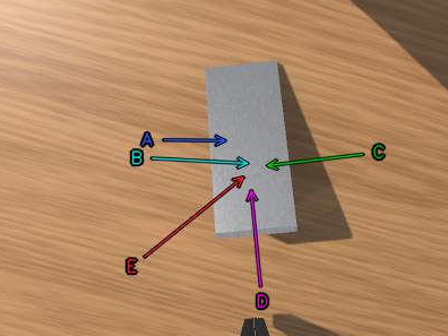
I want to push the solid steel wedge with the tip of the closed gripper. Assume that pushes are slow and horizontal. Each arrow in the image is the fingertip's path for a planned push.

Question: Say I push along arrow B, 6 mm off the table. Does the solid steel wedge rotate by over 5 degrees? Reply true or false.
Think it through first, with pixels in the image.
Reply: The push goes from [151, 158] to [247, 163].
In the image, it goes mostly right.
The center of mass is at [250, 163].
The push's line passes through the center of mass.
Pushing right, through the center of mass, slides it with almost no turn.
Answer: false
